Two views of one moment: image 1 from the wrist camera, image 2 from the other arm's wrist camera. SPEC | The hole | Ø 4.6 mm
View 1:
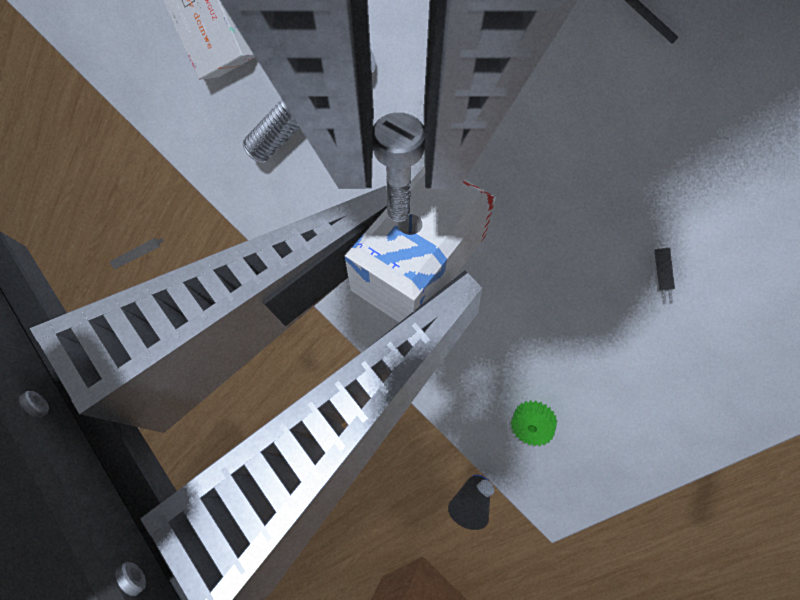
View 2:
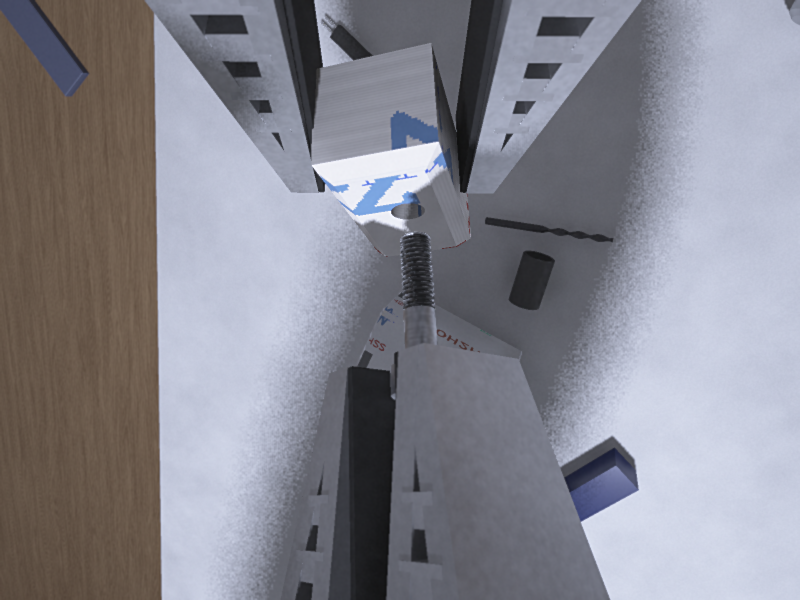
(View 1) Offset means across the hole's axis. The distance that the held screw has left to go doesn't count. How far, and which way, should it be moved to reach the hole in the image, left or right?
2.1 mm right
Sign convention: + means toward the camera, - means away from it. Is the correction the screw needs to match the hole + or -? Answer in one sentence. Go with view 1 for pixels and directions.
The correction is -.
